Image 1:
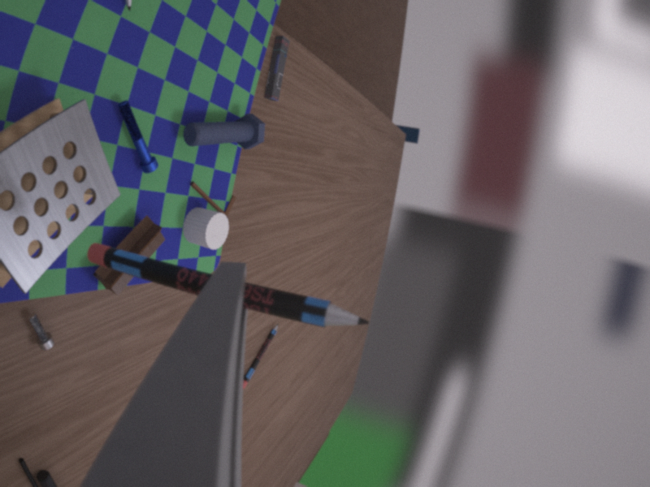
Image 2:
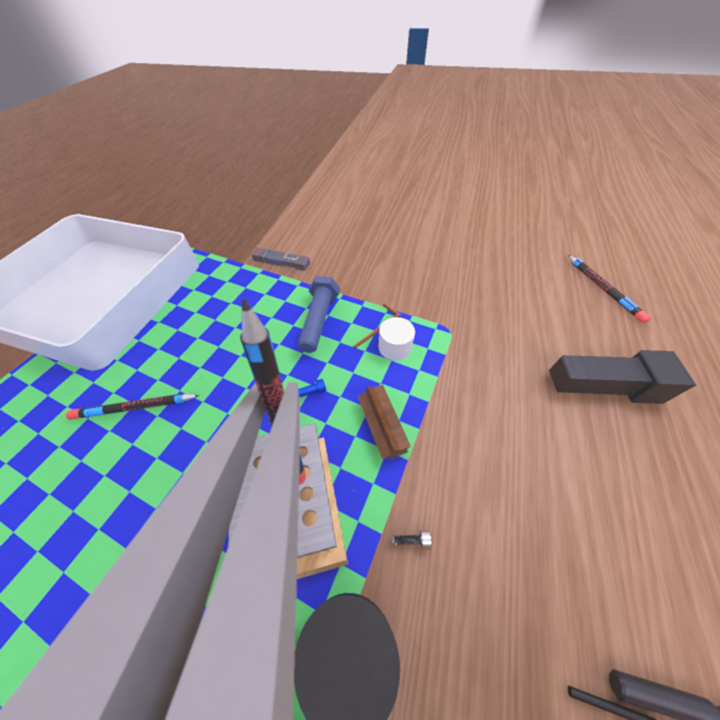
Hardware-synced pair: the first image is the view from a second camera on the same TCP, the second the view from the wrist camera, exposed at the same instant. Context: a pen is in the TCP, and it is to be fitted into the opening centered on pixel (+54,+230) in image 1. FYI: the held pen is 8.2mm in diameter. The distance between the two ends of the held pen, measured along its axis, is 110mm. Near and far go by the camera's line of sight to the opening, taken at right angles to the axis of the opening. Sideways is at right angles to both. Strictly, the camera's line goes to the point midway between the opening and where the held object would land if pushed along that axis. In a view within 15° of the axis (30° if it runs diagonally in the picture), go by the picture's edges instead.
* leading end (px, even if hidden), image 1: (93, 252)
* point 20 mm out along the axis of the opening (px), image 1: (76, 235)
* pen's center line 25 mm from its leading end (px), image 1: (135, 265)
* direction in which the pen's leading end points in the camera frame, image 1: [-0.96, -0.18, 0.20]
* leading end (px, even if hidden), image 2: (298, 478)
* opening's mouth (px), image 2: (306, 493)
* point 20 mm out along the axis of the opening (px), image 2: (300, 481)
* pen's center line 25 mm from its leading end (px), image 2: (291, 455)
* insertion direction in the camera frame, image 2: [0.06, 0.68, 0.73]
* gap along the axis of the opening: 37.4 mm
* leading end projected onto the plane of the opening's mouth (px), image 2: (310, 501)
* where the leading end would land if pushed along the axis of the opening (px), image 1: (48, 239)
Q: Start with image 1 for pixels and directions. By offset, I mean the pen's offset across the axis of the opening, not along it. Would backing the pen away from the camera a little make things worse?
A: No
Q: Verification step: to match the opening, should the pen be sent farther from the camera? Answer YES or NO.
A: YES
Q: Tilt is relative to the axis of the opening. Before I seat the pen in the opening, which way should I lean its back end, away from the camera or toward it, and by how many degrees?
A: Toward the camera, by 4 degrees.
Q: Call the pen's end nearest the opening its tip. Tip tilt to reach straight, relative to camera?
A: 4° away from the camera.
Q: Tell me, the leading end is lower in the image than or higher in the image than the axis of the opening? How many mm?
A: 5.0 mm lower
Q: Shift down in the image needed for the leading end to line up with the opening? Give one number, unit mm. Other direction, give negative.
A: -5.0
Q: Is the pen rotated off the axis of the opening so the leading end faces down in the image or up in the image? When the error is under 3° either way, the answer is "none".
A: none
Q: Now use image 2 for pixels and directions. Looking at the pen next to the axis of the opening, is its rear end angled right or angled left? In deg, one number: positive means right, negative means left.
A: 4
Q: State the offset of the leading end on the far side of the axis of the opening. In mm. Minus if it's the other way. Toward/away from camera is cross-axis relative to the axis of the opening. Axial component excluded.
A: -5.3
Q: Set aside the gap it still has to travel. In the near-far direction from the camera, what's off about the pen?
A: It's too near the camera.
